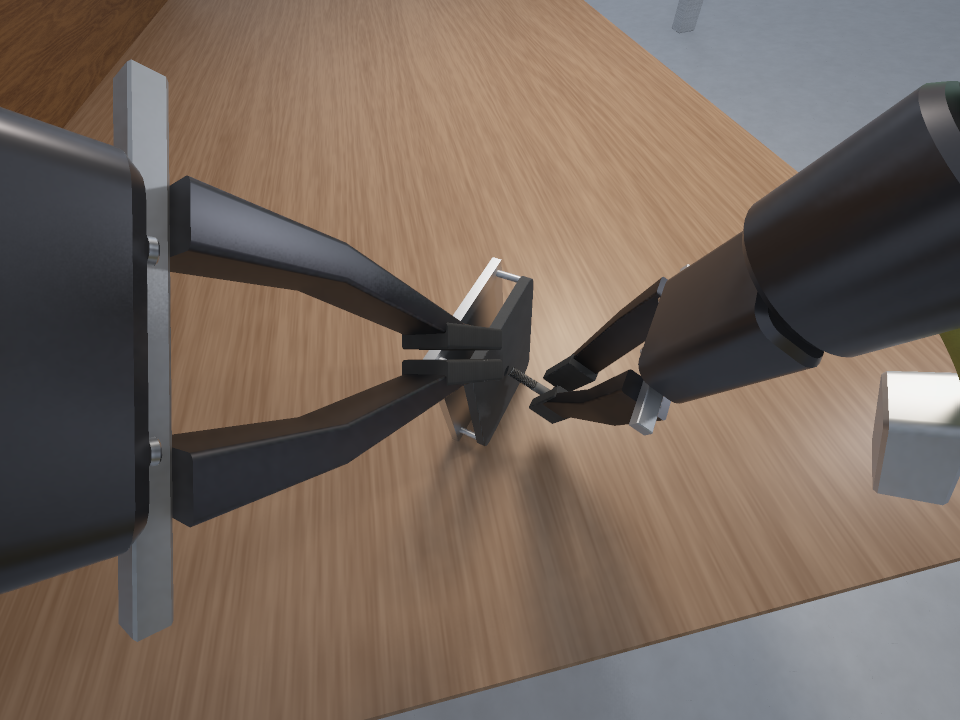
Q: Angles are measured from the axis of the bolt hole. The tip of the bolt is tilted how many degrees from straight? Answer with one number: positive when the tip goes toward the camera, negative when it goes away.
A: +22.8°
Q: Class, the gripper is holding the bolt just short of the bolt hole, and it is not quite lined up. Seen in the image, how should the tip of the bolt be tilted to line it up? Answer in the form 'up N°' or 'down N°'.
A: down 10.5°
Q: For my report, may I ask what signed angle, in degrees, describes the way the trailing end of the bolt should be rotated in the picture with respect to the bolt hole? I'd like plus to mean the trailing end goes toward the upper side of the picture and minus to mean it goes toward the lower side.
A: +10.5°
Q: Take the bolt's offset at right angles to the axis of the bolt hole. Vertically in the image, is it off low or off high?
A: High
